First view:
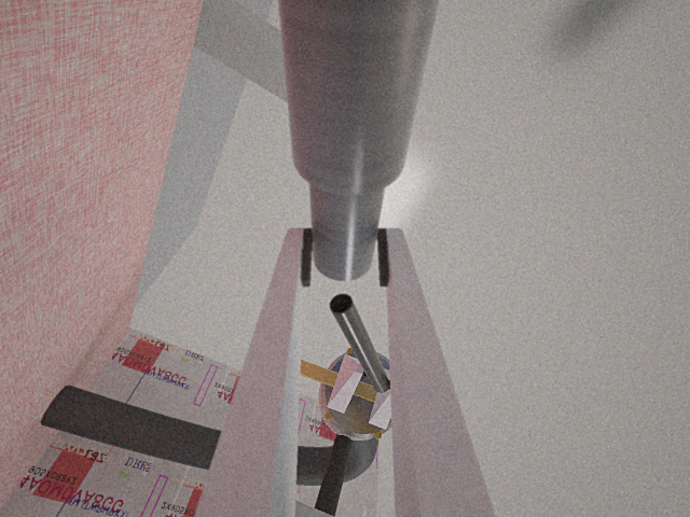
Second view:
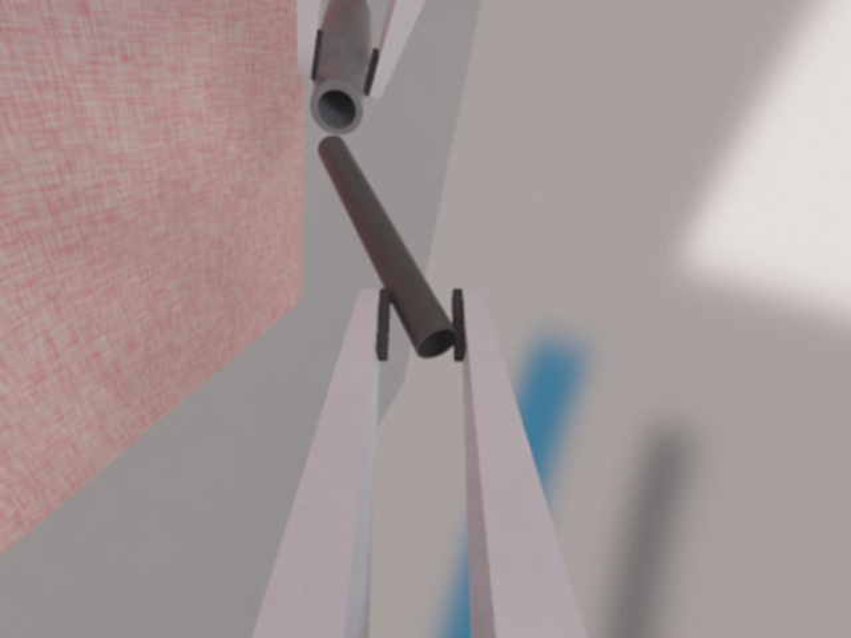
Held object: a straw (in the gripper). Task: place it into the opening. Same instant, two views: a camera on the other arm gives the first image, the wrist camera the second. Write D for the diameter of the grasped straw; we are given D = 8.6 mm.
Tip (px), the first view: (340, 303)
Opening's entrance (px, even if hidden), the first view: (343, 257)
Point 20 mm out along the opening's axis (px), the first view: (340, 294)
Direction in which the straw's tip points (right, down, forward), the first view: [-0.26, -0.64, -0.72]
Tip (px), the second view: (332, 149)
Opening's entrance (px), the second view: (336, 109)
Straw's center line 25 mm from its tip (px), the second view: (357, 196)
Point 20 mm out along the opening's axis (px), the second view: (333, 136)
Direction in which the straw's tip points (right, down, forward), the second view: [-0.39, -0.71, 0.59]
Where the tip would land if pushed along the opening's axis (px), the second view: (337, 111)
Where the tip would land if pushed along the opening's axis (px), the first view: (343, 255)
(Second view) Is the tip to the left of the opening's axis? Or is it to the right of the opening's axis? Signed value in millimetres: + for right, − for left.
+0.2
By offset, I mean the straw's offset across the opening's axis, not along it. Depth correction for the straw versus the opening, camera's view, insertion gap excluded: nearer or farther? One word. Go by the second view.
nearer
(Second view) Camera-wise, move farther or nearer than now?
Nearer
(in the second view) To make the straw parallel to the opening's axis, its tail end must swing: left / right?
Left
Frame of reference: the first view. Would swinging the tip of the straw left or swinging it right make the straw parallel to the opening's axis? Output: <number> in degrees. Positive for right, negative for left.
+18
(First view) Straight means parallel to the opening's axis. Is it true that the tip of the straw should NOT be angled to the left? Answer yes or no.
yes
